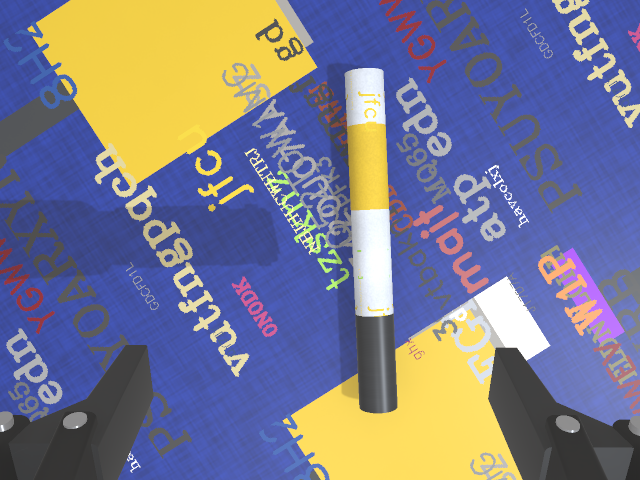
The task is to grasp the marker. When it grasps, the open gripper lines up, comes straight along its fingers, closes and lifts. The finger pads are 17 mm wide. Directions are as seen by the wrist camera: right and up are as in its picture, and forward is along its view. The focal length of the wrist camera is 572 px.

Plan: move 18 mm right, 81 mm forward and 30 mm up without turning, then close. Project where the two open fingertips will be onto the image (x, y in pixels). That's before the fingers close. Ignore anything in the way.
(254, 250) and (475, 252)

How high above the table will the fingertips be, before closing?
17 mm

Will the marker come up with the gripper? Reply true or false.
false

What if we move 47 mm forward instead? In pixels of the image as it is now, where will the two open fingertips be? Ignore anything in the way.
(191, 340) and (450, 342)

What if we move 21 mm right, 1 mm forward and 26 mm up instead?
(232, 271) and (572, 274)
